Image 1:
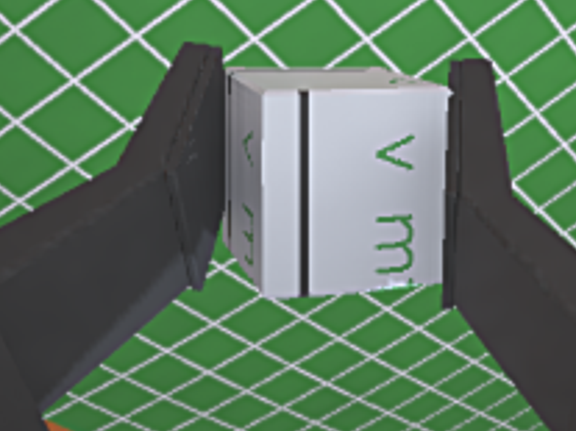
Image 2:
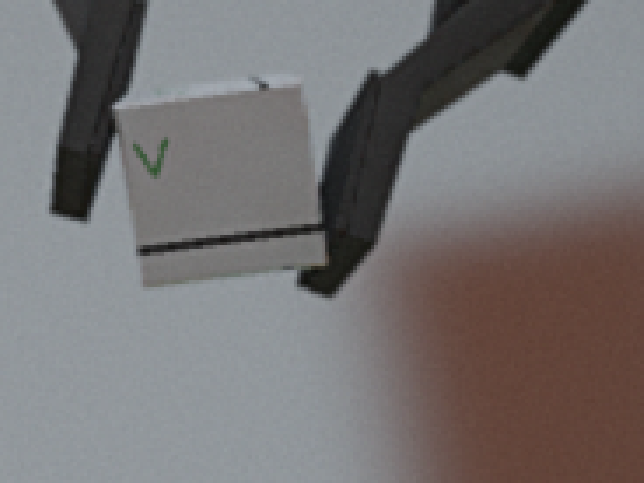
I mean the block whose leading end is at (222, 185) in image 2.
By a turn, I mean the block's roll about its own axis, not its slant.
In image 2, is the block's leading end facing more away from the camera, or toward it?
toward

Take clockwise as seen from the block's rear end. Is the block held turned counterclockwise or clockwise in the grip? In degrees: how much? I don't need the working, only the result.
25° clockwise

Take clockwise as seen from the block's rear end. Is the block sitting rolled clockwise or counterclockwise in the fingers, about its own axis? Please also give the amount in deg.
25° clockwise
